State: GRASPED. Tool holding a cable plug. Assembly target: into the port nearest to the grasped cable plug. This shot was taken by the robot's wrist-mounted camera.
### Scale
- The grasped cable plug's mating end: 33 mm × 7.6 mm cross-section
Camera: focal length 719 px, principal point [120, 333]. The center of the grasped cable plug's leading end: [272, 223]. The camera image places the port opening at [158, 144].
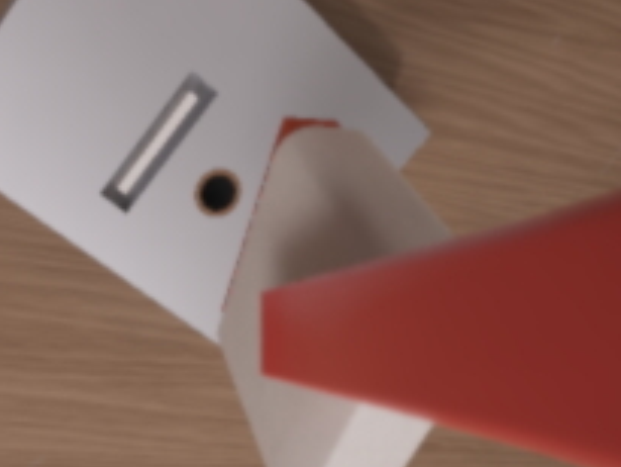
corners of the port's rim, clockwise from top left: [191, 69], [218, 93], [126, 214], [98, 193]
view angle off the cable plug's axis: 40 deg
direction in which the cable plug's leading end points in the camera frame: [-0.16, -0.67, 0.72]
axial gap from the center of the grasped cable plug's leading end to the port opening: 65 mm
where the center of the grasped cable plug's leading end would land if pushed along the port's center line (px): [161, 148]
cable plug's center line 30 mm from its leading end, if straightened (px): [380, 296]
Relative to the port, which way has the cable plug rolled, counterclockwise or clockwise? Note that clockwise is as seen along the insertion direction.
counterclockwise
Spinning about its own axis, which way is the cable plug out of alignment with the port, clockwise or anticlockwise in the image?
It's out anticlockwise.
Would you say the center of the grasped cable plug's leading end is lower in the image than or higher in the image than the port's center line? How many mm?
lower, 1 mm
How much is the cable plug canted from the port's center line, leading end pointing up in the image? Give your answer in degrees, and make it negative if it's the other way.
19
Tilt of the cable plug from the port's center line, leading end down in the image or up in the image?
up
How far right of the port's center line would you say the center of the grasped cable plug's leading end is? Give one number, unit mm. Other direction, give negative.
1
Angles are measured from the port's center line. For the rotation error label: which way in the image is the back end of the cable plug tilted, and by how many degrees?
Left, 2°
